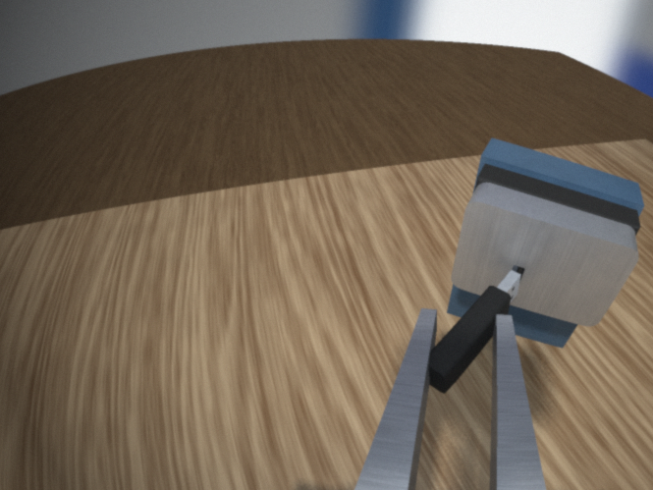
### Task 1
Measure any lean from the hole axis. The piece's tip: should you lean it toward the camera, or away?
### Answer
away
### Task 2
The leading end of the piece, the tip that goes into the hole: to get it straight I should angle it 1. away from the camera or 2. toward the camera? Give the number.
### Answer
1
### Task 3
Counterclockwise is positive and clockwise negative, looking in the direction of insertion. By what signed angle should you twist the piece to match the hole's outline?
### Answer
-7°
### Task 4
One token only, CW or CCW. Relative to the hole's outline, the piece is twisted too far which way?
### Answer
CCW
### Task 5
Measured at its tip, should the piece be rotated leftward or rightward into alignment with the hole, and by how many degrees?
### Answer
Leftward, 18°
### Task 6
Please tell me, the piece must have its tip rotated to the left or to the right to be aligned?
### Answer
To the left.
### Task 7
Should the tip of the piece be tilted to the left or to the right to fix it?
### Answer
The tip should be tilted to the left.
